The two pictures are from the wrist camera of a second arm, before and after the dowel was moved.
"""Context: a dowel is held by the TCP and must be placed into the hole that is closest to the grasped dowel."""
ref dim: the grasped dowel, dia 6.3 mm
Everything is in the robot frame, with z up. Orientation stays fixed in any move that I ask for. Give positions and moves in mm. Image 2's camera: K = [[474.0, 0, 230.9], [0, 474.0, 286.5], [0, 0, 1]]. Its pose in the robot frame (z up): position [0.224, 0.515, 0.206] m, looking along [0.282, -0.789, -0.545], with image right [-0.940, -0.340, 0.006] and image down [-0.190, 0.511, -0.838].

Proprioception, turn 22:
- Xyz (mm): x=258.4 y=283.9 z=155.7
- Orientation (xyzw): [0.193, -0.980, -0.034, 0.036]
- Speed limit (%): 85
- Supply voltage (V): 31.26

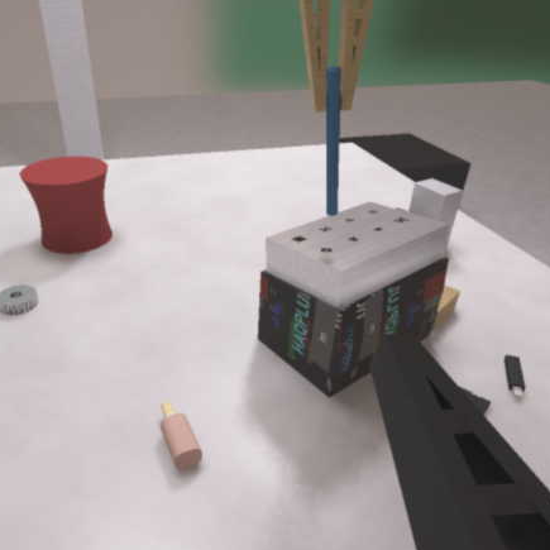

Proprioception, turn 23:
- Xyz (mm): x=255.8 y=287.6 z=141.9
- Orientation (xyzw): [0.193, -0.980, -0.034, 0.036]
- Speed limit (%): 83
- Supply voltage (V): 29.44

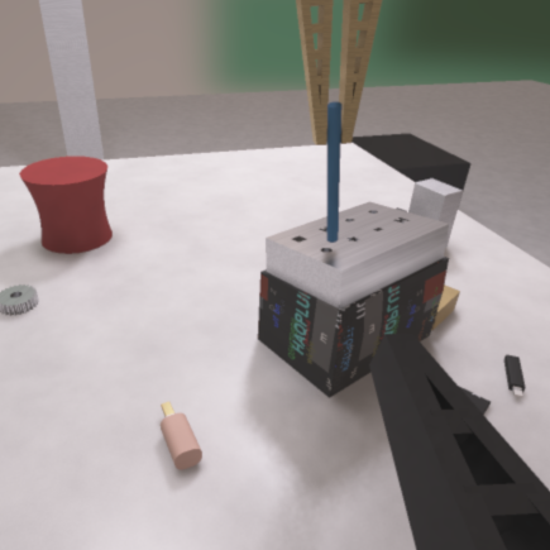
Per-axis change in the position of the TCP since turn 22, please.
x=-2.6 y=3.7 z=-13.8

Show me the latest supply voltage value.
29.44 V

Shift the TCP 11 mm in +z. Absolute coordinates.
x=255.8 y=287.6 z=152.9
